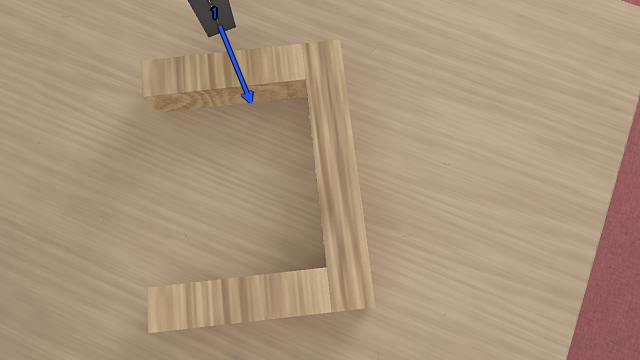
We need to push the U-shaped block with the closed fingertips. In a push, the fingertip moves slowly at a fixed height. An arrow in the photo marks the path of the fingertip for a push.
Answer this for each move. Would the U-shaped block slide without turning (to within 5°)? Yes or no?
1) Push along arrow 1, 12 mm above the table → Yes
